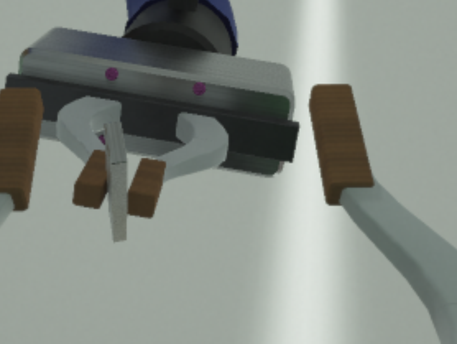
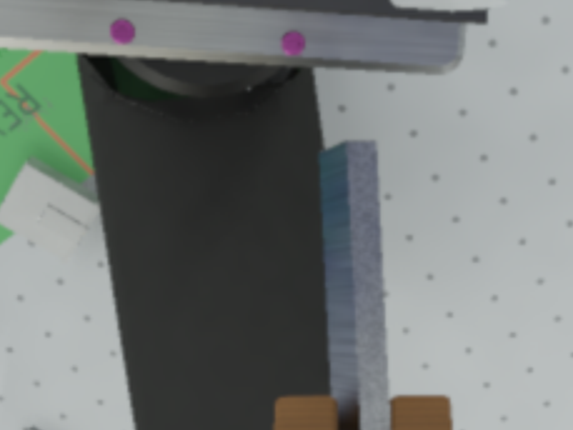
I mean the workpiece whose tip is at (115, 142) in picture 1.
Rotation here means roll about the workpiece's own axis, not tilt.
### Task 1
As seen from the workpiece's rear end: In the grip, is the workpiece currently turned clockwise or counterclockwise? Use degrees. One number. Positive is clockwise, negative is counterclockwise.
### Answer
21

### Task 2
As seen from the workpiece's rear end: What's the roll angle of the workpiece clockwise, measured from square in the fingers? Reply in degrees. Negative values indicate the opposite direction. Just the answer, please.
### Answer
21
